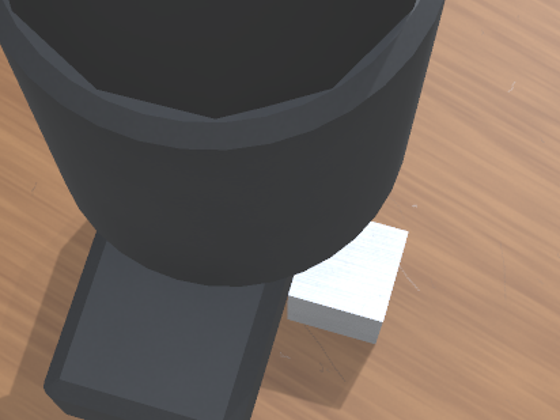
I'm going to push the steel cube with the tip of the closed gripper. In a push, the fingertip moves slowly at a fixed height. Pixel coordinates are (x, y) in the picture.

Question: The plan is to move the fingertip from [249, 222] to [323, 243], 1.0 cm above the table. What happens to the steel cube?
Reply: It slides, and turns clockwise by about 10° (seen from above).
